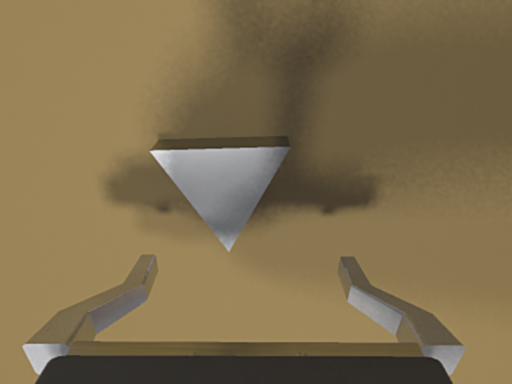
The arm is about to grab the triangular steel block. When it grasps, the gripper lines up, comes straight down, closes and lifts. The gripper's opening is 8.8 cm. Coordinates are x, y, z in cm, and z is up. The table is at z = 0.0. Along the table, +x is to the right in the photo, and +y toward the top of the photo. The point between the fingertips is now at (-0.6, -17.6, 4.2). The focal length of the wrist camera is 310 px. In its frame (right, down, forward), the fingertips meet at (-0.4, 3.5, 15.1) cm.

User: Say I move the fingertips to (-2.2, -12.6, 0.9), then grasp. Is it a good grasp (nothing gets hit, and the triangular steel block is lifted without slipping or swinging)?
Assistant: Yes.

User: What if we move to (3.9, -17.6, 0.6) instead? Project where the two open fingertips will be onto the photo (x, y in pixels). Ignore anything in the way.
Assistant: (250, 221) and (399, 223)

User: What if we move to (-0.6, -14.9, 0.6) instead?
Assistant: (167, 179) and (329, 182)

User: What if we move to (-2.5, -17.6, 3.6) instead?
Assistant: (120, 256) and (296, 258)

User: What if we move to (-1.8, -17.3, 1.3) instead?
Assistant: (149, 224) and (305, 226)
